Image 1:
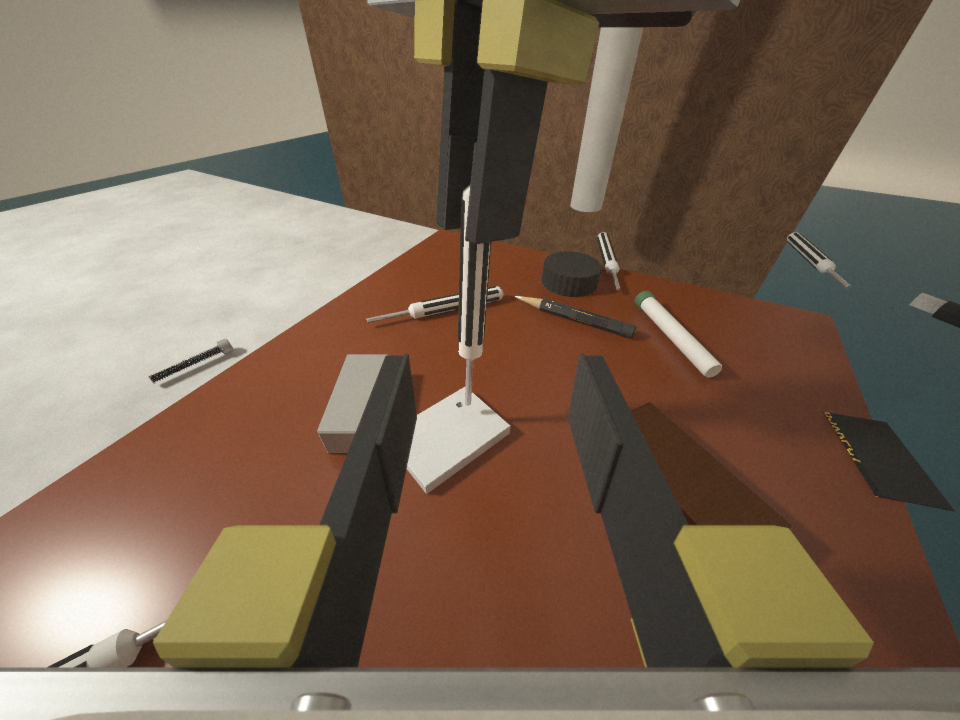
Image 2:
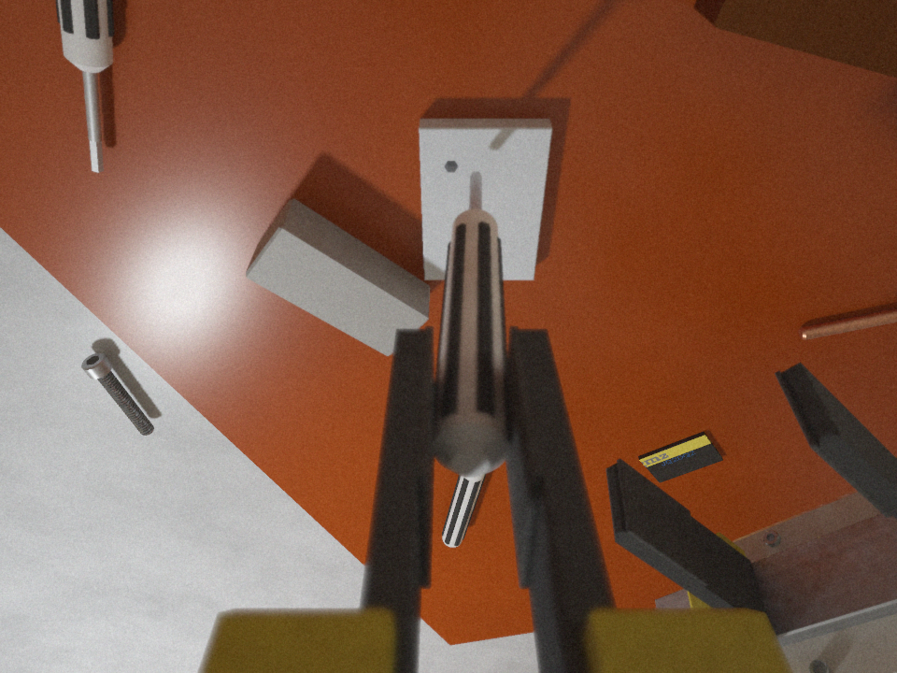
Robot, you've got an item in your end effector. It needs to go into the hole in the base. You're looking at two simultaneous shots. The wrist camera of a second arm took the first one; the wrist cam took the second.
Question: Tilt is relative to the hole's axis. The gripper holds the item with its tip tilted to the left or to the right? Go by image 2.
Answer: The tip is tilted to the right.

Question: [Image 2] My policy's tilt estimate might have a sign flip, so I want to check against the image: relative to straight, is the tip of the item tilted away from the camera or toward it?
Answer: The tip is tilted away from the camera.

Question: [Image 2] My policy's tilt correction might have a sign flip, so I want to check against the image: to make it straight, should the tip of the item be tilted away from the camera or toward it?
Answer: The tip should be tilted toward the camera.

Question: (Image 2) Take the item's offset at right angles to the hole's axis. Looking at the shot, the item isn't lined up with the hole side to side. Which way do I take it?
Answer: Left
